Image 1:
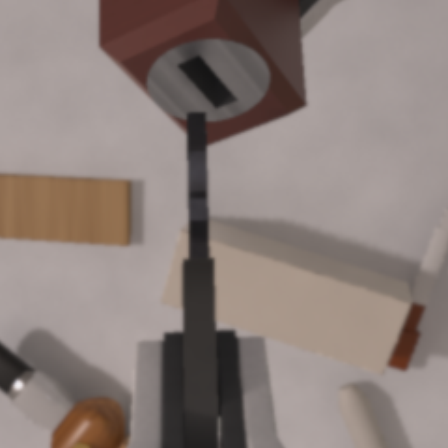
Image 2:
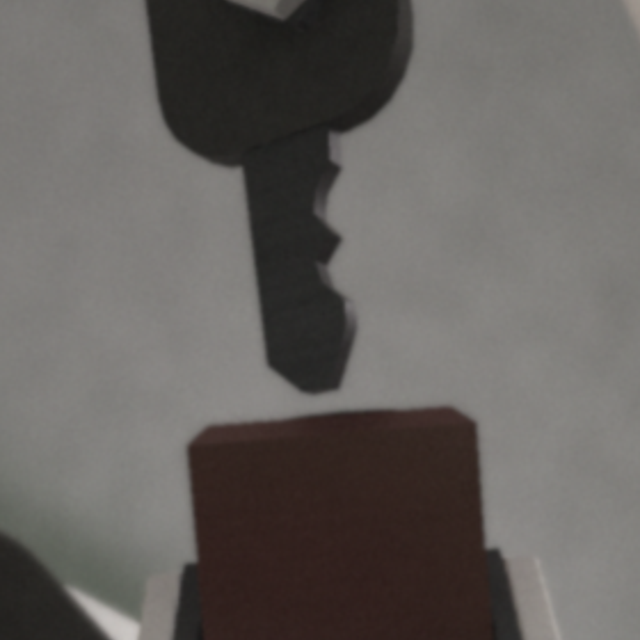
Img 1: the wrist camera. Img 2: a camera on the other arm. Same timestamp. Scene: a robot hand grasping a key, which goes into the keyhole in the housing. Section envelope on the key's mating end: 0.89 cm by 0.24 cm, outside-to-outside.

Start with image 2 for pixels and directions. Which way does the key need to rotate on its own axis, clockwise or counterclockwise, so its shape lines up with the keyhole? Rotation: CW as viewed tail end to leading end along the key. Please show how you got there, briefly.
Across its leading end, its midline runs from [307, 394] to [334, 388]
Matched to the keyhole, that would run from [305, 393] to [335, 389]
So it's rolled about 29° clockwise
Answer: counterclockwise
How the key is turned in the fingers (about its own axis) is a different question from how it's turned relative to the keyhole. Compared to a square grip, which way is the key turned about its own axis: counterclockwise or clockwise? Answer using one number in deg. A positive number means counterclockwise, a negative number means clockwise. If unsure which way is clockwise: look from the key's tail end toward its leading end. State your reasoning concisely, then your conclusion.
Across its leading end, its midline runs from [307, 394] to [334, 388]
Square in the fingers, that would run from [307, 394] to [333, 388]
So it's rolled about 1° counterclockwise
Answer: 1
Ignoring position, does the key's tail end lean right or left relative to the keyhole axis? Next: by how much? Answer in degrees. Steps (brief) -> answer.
Leading end at [320, 391]
30 mm back along its center line: [278, 45]
If it were straight, that would be at [291, 38]
The difference has a component of 14.0 px left
At about 11.54 px/mm, that's 14.0 / 11.54 = 1.2 mm
Its tail end leans asin(1.2 / 30) = 2° that way, so its leading end points right
Answer: 2 deg left
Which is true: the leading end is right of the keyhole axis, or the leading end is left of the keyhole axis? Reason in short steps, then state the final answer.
Leading end at [320, 391], keyhole at [339, 423]
Gap along the axis ≈ 3.3 mm
Pushed straight in, it lands at [323, 428]
Its miss has a component of 16.6 px left
Scale that way ≈ 11.42 px/mm
Offset = 16.6 / 11.42 = 1.5 mm
Answer: left
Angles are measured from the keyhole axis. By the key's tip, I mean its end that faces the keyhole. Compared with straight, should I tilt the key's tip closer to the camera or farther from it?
Farther from the camera.
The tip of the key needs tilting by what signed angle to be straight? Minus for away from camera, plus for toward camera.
-2°
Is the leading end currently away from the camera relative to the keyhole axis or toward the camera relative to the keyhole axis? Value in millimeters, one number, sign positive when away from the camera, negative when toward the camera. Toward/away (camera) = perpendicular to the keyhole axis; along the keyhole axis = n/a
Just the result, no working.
2.4
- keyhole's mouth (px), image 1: [208, 82]
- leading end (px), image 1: [196, 118]
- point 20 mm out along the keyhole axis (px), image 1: [214, 229]
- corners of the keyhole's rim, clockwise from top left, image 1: [176, 64], [199, 54], [238, 99], [216, 108]
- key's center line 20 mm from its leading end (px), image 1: [199, 269]
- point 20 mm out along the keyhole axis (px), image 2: [320, 185]
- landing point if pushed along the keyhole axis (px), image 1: [195, 96]
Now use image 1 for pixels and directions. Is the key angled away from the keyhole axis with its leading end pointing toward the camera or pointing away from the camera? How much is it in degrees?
3 deg toward
